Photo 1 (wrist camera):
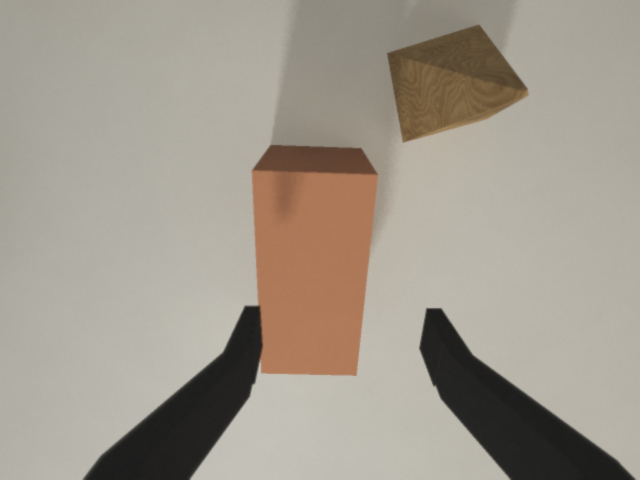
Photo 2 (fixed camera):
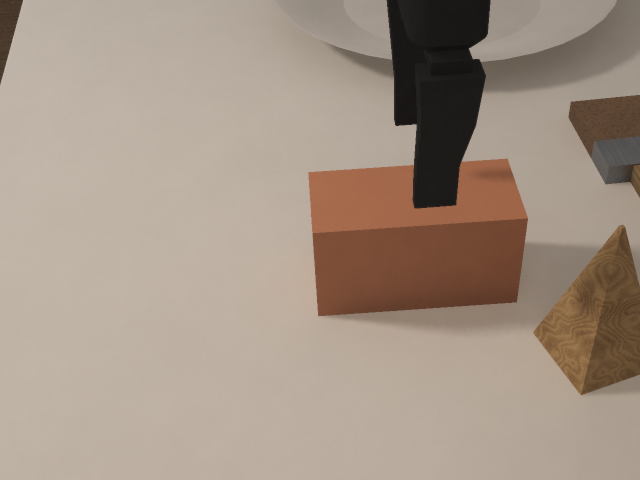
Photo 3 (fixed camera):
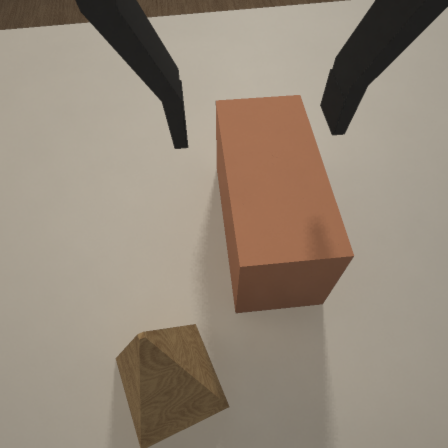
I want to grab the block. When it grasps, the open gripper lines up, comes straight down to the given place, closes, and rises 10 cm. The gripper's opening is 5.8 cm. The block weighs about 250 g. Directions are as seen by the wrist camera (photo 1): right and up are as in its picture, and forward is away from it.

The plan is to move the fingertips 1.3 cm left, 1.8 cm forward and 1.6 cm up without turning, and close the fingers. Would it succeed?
No.
